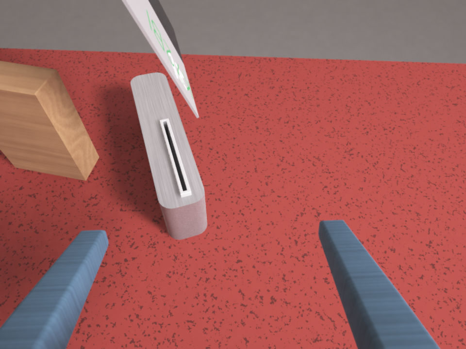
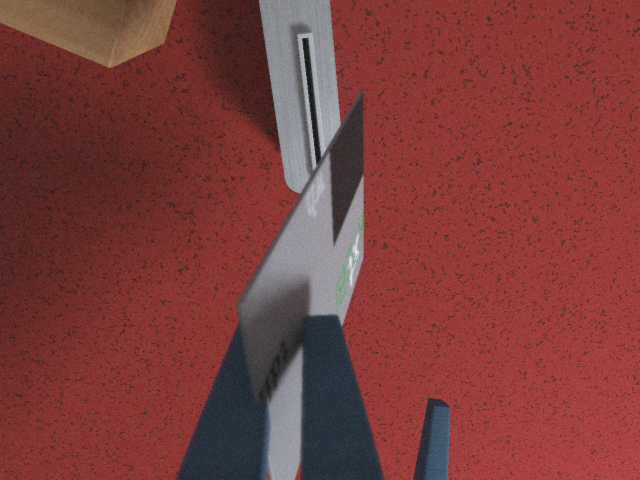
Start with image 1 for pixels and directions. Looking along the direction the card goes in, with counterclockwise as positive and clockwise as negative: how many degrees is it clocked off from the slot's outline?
-4°
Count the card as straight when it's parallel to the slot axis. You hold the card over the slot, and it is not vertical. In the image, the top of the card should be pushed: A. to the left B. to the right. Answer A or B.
B
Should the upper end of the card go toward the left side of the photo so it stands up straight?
No
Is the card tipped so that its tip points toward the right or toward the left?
Its tip points toward the right.
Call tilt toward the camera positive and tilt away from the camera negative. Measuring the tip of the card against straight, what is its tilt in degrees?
-8°
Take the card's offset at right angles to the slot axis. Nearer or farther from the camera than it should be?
nearer
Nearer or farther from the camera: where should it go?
farther
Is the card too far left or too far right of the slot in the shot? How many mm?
Right, 11 mm
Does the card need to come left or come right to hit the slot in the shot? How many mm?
Left, 11 mm
